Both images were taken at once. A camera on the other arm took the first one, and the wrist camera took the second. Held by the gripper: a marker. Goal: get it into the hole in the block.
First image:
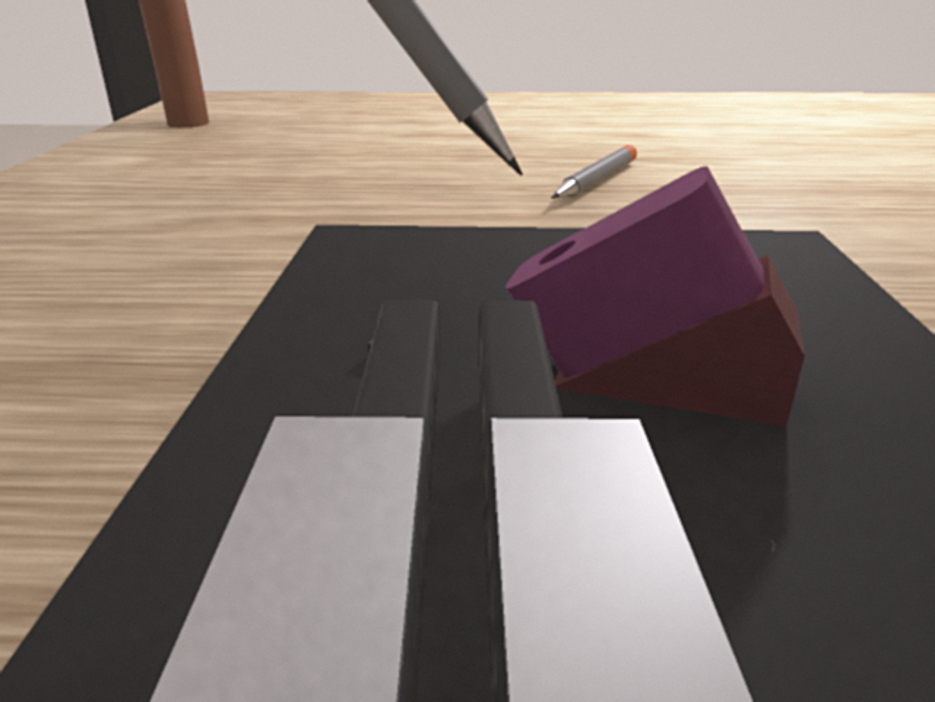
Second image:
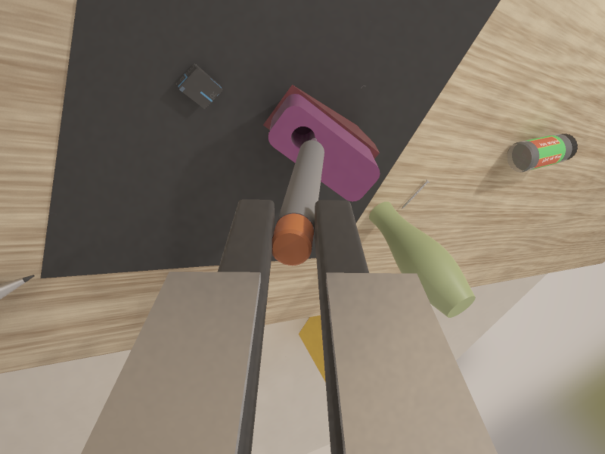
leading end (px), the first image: (522, 175)
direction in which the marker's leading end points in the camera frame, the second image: [0.09, -0.44, 0.89]
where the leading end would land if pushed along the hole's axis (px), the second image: (313, 126)
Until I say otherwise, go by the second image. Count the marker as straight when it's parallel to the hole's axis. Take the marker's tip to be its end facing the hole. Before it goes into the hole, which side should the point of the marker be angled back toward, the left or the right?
It should be angled back toward the left.
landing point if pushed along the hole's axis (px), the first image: (563, 242)
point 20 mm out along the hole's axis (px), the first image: (529, 209)
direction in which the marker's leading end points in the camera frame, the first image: [0.62, 0.75, 0.23]
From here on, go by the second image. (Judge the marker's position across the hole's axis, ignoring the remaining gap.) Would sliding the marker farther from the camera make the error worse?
No
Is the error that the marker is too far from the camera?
No
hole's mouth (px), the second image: (303, 138)
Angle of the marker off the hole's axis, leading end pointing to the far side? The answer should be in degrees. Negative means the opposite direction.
+1
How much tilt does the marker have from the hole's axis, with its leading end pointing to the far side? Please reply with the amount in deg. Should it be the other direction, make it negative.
+1
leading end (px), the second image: (314, 138)
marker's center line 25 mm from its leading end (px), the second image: (312, 150)
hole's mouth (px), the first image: (556, 252)
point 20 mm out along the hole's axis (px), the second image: (303, 146)
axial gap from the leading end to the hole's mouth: 31.5 mm
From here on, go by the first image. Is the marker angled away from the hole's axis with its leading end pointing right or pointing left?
right
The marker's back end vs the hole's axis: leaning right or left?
left
